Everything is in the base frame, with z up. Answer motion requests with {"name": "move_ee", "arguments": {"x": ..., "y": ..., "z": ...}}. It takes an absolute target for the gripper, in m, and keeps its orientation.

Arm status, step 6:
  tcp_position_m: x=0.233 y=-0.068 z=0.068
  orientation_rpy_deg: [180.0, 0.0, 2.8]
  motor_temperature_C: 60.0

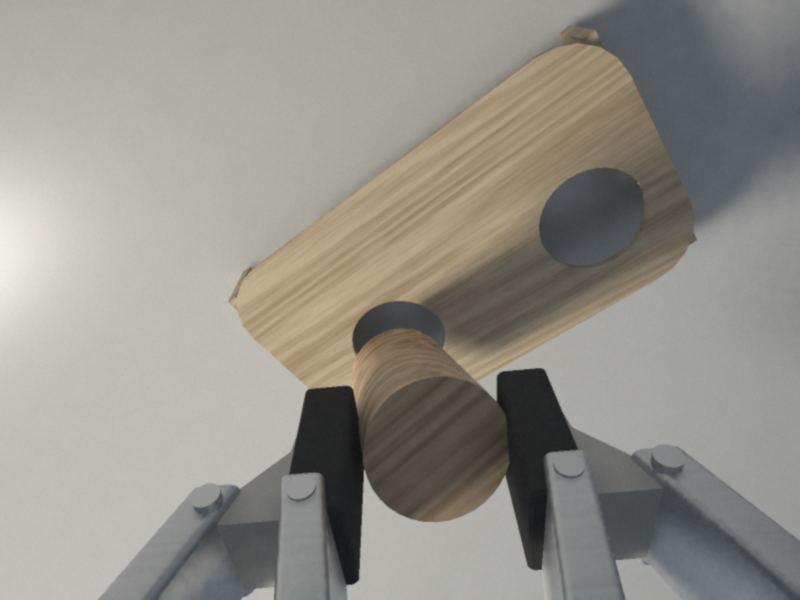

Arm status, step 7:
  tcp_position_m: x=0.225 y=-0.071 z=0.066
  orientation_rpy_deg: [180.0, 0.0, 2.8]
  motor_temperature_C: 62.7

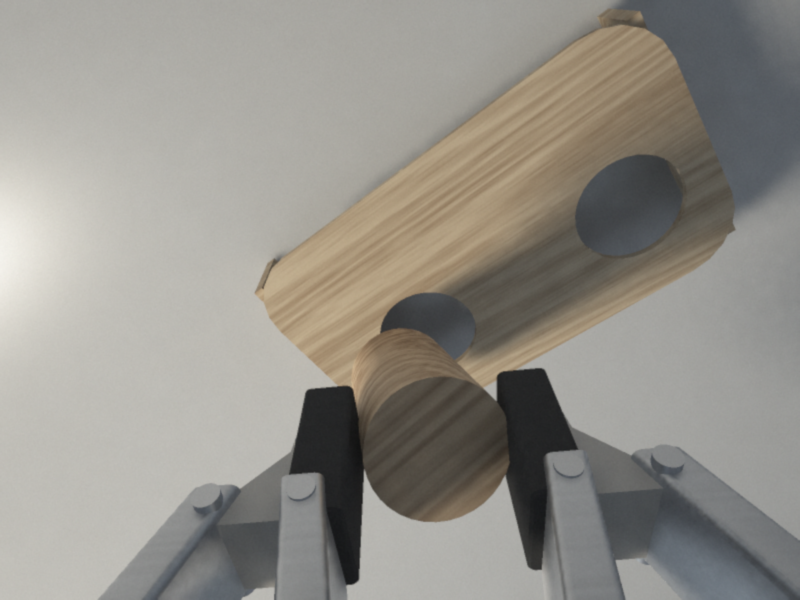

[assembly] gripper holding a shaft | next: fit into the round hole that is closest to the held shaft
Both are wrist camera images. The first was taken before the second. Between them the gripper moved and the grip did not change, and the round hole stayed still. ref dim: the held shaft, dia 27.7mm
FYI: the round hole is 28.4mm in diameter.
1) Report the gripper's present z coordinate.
0.066 m

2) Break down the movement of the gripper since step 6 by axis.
x=-0.008 y=-0.003 z=-0.002
